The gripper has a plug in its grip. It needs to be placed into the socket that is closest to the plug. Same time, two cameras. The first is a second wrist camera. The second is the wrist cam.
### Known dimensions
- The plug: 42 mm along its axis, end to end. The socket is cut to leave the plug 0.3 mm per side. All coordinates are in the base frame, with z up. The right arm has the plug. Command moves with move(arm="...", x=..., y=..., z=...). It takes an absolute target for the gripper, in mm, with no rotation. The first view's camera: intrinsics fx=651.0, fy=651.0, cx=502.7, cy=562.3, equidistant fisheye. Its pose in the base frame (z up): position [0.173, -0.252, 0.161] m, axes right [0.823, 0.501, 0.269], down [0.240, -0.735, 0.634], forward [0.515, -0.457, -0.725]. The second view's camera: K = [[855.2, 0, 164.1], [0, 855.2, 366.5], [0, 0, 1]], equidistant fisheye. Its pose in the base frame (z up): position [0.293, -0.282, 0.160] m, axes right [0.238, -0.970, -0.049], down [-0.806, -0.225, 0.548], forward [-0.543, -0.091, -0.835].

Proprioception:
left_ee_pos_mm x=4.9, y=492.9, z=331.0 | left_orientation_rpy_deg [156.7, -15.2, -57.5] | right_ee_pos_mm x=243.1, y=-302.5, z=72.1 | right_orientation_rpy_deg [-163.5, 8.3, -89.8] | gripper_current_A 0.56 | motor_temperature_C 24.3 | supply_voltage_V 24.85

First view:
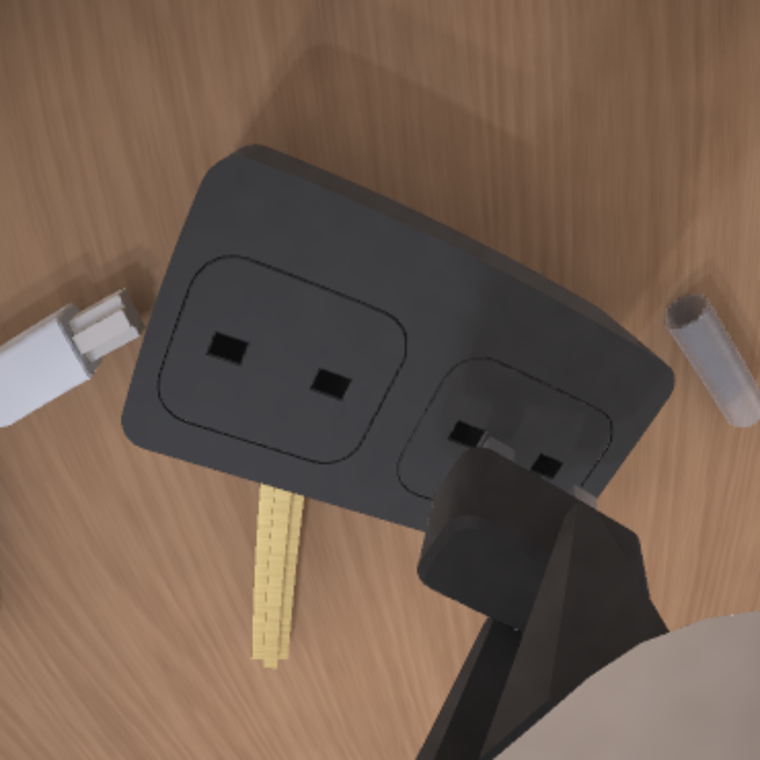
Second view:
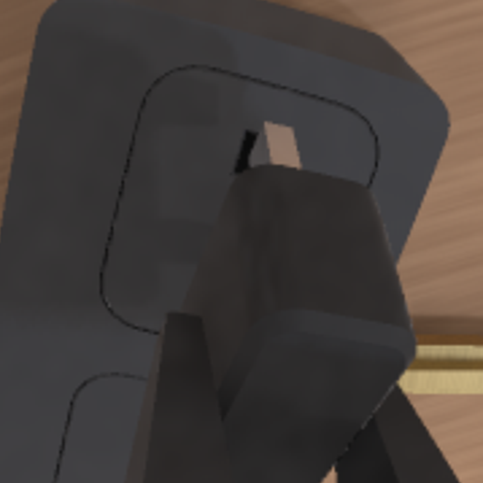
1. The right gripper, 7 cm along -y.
move(arm="right", x=243.1, y=-372.5, z=72.1)
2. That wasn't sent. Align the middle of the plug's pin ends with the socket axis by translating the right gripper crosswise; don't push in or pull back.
move(arm="right", x=237.0, y=-302.9, z=72.1)
